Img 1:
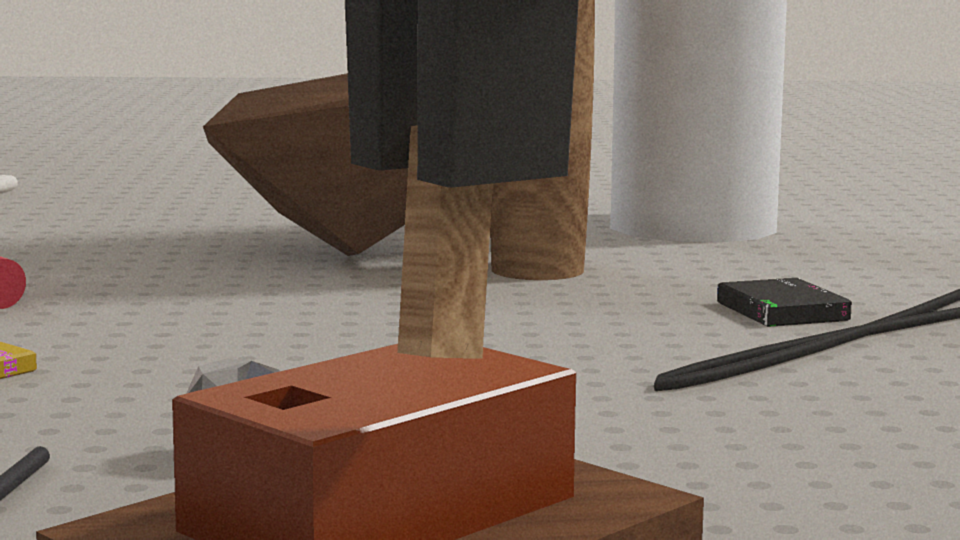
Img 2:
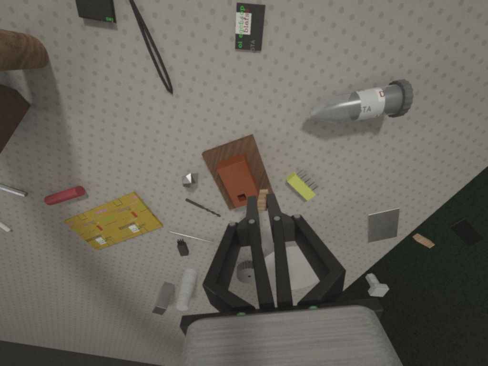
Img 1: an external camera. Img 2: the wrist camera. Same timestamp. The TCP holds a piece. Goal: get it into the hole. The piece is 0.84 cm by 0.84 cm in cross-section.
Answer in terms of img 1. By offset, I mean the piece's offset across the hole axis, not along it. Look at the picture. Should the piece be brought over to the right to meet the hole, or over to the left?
left
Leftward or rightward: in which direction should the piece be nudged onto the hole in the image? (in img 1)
Leftward
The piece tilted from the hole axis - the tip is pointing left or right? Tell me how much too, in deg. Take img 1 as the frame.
Left, 3.7°
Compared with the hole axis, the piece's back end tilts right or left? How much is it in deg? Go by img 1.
Right, 3.7°
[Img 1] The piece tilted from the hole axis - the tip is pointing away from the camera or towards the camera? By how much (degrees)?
Towards, 11.9°
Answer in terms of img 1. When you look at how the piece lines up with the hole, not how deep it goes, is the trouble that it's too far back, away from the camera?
No
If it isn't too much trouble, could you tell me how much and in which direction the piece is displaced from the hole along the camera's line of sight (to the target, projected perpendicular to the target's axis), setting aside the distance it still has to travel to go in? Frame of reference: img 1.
17.3 mm toward the camera
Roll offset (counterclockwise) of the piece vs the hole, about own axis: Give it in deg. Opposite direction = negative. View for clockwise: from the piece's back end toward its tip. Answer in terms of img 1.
-11.4
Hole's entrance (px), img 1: [287, 397]
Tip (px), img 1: [439, 355]
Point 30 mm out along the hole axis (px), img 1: [284, 195]
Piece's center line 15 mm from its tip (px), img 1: [446, 246]
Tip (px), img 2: [264, 193]
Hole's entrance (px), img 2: [242, 197]
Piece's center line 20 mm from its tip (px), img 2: [262, 201]
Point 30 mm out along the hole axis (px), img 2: [241, 214]
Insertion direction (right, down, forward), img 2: [0.00, -0.51, 0.86]
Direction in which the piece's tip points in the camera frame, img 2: [0.16, -0.38, 0.91]
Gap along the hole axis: 10.7 mm
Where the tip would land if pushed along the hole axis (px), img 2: [263, 187]
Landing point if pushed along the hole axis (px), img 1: [439, 430]
